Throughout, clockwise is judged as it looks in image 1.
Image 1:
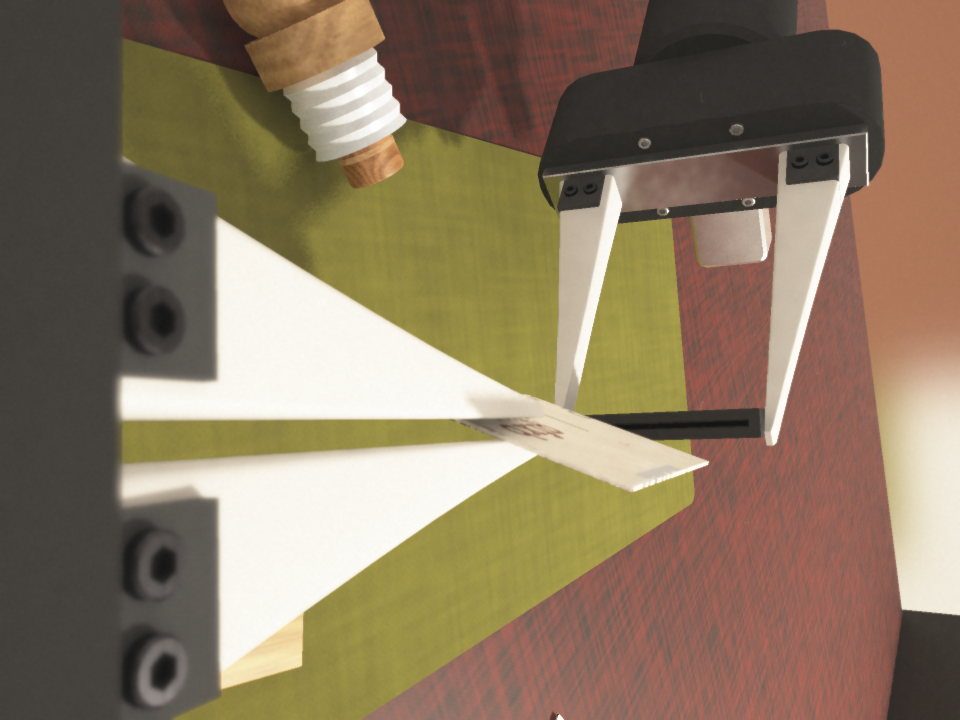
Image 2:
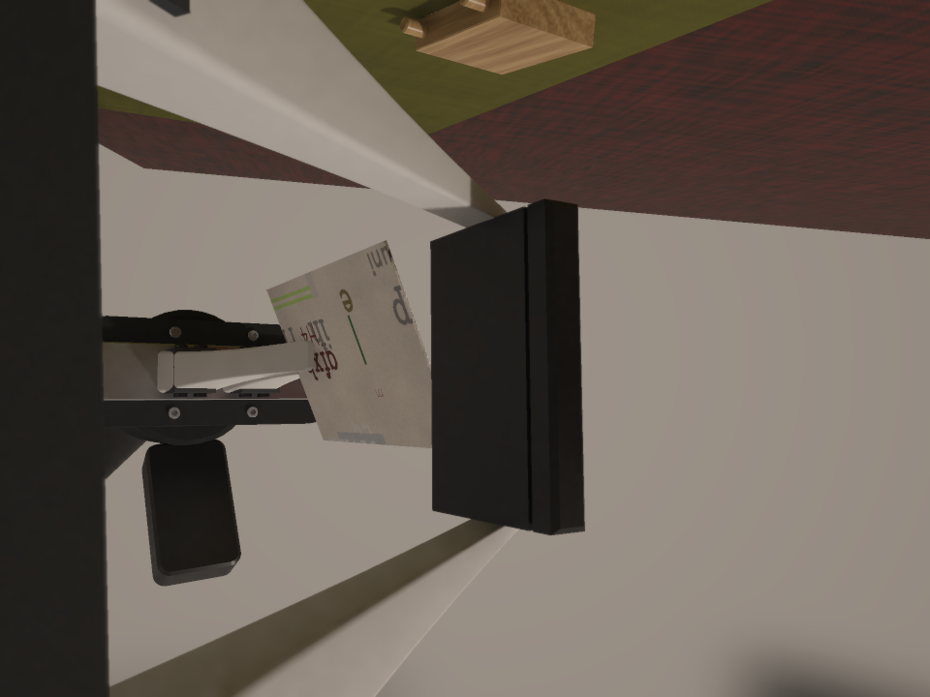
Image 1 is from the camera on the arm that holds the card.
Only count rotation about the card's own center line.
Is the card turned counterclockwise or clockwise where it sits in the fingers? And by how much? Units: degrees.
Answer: Clockwise, 22°
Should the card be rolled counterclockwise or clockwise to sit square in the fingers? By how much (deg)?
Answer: Counterclockwise, 22°
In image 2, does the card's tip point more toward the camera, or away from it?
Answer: Toward
